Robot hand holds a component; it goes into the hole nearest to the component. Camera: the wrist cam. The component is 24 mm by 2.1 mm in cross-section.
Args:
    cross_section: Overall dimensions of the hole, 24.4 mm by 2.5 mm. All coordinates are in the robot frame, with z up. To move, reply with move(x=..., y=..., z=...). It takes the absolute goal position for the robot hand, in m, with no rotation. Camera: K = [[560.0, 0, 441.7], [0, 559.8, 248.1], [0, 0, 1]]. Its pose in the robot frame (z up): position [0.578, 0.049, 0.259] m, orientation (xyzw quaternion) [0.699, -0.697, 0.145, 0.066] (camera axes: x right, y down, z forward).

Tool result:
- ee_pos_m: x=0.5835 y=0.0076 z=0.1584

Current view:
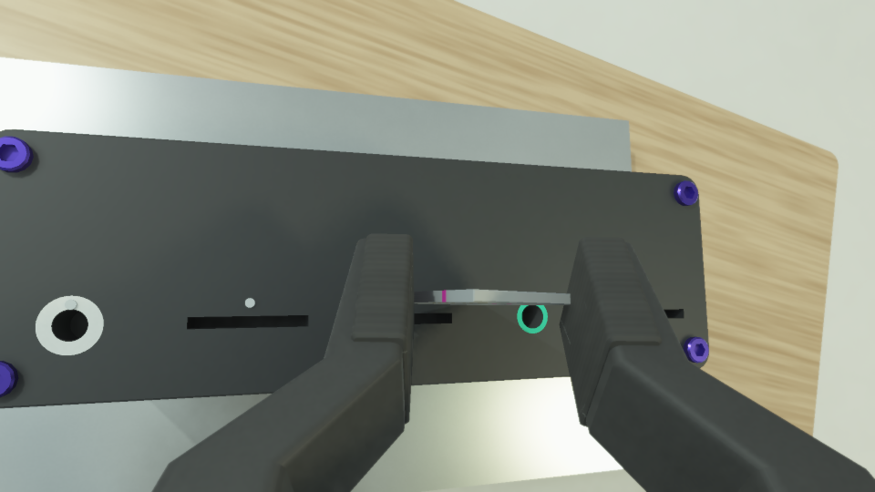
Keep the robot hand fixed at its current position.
move(x=0.5835, y=0.0076, z=0.1584)
